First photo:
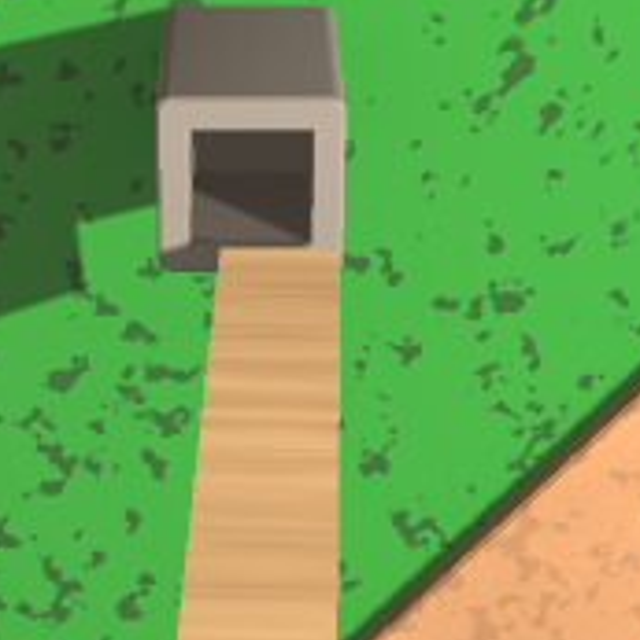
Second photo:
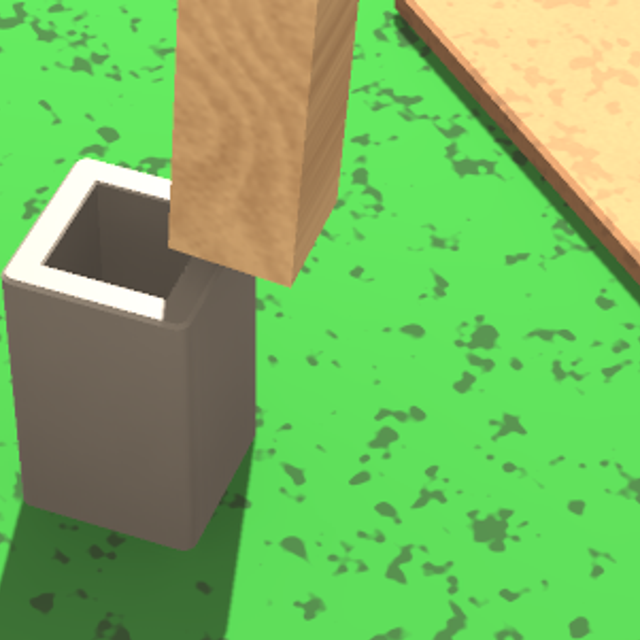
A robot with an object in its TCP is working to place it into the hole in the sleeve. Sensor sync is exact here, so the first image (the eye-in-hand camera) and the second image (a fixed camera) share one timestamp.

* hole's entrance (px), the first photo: (250, 188)
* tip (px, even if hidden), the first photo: (280, 297)
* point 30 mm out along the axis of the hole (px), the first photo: (251, 319)
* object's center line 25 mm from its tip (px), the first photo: (272, 432)
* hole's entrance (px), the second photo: (130, 238)
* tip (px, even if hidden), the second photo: (253, 230)
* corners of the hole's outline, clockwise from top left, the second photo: (96, 181), (216, 214), (165, 297), (43, 263)
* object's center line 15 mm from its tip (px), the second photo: (262, 107)
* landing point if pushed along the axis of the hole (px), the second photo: (253, 247)
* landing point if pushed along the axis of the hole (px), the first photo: (280, 288)
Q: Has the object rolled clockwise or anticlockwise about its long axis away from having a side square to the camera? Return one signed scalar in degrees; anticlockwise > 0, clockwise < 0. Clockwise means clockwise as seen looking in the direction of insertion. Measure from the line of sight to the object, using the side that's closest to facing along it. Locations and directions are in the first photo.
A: 3
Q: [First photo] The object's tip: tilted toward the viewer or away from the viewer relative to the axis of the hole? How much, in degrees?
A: 4 degrees toward
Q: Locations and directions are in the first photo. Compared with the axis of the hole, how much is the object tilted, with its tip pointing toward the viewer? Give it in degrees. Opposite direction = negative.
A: 4
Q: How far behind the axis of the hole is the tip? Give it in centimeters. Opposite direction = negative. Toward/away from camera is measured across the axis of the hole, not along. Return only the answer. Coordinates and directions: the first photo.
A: 1.1
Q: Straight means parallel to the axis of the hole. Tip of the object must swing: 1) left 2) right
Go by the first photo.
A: 1
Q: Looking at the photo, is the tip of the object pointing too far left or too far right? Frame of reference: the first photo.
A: It's pointing too far right.
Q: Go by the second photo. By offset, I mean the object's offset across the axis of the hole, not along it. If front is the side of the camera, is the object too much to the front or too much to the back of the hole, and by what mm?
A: Too much to the front, 1 mm.
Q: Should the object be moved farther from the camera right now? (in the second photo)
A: Yes
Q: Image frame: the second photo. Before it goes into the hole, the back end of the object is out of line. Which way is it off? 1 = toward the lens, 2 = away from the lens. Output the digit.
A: 1
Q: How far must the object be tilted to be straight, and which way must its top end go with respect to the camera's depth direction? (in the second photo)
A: 4 degrees, top end away from the camera
